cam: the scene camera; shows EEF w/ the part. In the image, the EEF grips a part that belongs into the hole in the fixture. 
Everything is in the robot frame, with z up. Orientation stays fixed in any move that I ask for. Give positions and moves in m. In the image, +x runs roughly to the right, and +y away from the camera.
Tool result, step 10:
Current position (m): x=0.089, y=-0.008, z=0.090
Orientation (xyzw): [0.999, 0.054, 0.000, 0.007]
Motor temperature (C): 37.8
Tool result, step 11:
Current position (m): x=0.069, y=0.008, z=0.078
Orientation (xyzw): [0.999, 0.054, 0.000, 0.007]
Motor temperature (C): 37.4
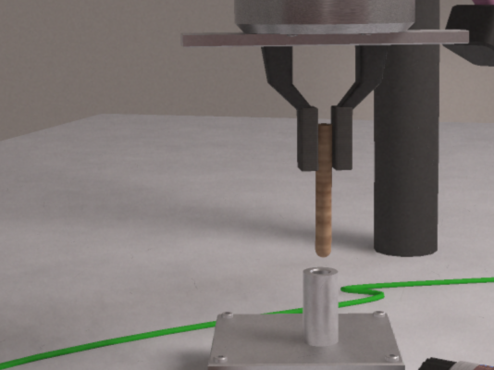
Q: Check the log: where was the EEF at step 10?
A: x=0.089, y=-0.008, z=0.090

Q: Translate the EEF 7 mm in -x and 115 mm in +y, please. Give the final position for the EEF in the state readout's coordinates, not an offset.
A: x=0.062, y=0.123, z=0.078

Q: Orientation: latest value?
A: [0.999, 0.054, 0.000, 0.007]
